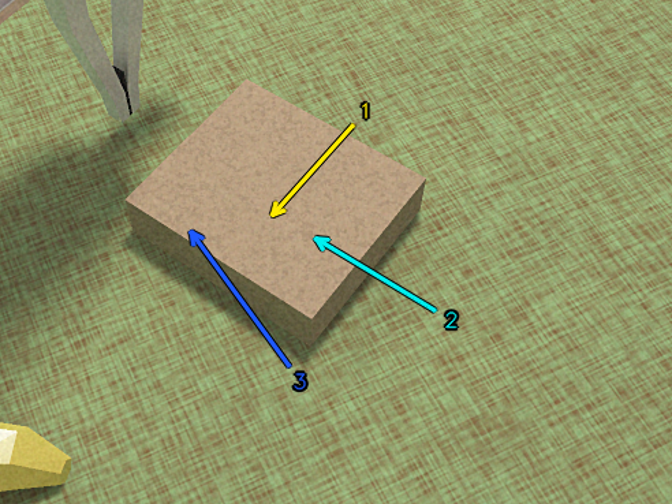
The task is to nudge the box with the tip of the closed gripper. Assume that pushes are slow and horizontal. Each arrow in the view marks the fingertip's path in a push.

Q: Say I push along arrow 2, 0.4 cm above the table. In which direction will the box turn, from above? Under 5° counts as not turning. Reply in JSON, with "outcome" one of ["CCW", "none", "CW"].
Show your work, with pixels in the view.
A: The push goes from (434, 310) to (316, 238).
In the view, it goes mostly left.
The center of mass is at (276, 204). Projected to the push's height, it's at (276, 214).
The push's line passes through the center of mass.
Pushing left, through the center of mass, slides it with almost no turn.
Answer: {"outcome": "none"}
